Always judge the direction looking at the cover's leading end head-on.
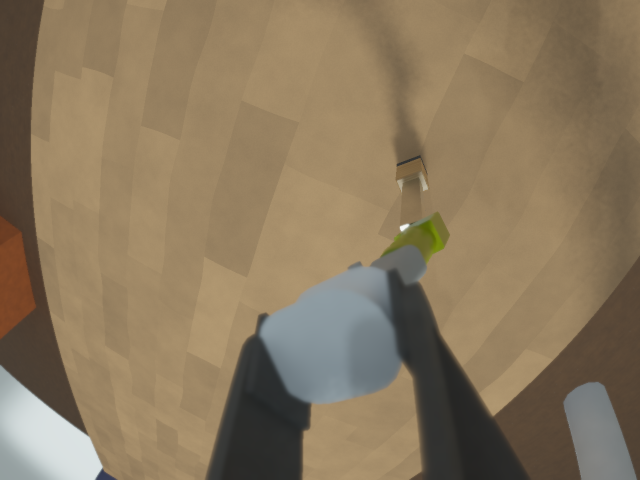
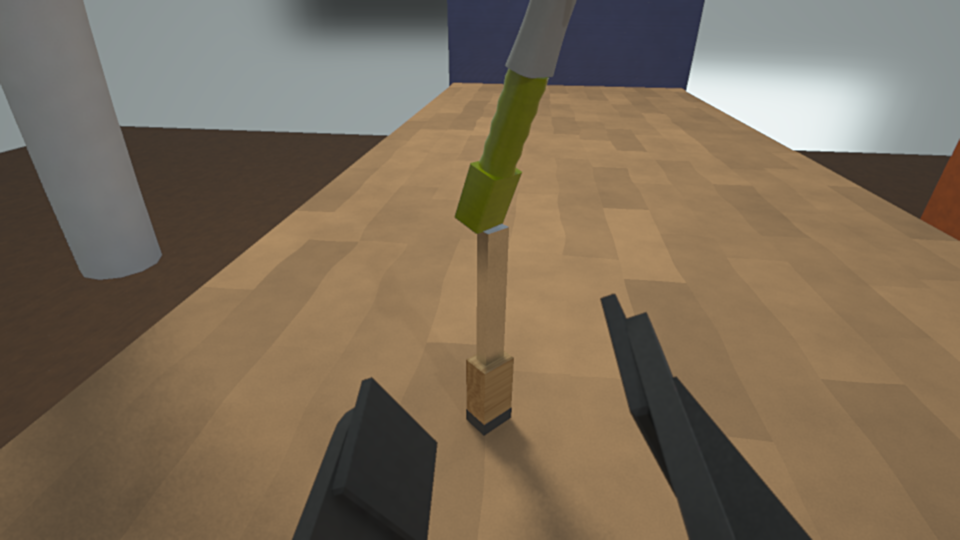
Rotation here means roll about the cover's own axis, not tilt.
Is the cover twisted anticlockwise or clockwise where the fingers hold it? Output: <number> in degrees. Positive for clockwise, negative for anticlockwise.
6
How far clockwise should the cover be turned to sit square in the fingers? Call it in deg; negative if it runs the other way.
-6
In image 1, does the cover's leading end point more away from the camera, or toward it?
Away
